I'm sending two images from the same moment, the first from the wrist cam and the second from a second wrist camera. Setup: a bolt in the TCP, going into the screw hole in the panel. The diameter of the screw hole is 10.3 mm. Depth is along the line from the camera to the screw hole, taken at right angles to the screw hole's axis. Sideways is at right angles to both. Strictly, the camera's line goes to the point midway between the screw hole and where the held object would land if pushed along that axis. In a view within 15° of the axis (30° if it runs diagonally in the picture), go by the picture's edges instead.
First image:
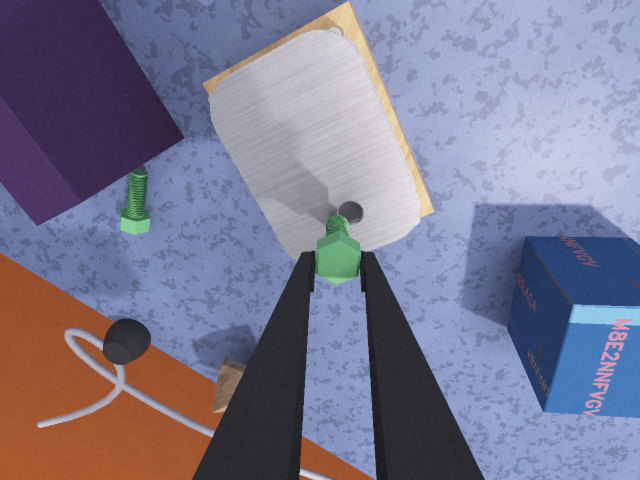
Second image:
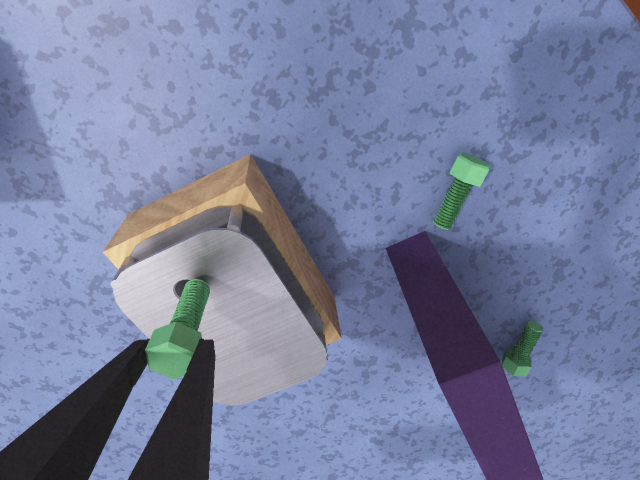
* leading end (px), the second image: (197, 288)
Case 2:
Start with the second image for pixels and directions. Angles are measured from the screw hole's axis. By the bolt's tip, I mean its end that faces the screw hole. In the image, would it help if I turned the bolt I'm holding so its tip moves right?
No
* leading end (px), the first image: (337, 225)
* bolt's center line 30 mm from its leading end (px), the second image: (176, 347)
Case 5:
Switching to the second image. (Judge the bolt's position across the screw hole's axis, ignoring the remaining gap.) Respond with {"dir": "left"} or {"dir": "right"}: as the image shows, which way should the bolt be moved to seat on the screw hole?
{"dir": "left"}
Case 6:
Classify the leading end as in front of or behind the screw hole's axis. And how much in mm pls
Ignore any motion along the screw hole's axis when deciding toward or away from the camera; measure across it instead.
in front, 5.7 mm
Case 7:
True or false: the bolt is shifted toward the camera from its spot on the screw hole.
True
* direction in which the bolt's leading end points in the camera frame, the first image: [0.04, -0.41, 0.91]
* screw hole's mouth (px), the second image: (188, 290)
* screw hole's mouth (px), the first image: (350, 213)
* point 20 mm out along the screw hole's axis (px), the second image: (177, 324)
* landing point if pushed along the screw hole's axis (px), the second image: (199, 282)
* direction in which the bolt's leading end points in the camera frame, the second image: [0.00, -0.56, 0.83]
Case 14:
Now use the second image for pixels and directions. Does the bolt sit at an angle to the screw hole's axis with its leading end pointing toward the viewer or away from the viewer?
toward
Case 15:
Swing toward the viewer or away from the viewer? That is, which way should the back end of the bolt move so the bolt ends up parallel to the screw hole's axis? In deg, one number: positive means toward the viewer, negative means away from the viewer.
5
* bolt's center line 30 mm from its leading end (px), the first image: (337, 256)
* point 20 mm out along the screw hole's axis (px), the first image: (347, 233)
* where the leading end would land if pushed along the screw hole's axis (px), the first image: (338, 221)
